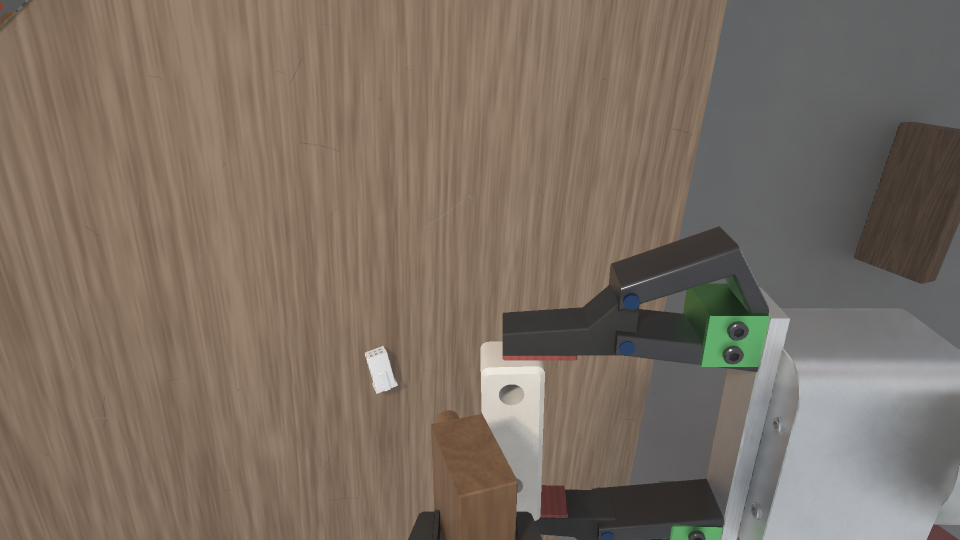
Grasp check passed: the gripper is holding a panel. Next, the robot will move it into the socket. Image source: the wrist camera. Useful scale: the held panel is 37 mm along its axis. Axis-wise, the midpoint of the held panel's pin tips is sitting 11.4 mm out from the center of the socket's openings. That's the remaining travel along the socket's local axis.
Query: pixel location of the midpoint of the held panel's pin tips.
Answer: (447, 468)

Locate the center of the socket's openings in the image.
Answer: (511, 442)

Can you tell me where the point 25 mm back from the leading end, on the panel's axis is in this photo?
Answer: (473, 535)

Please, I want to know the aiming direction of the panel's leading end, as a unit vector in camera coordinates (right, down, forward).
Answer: [-0.31, -0.40, 0.86]

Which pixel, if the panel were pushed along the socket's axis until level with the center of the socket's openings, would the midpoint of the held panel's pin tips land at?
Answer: (449, 442)

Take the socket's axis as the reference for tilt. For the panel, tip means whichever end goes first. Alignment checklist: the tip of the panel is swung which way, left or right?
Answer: left

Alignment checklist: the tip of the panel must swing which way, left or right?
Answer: right

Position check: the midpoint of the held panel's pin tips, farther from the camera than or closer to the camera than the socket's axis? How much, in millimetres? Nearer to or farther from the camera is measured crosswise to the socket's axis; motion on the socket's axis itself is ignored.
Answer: 0 mm
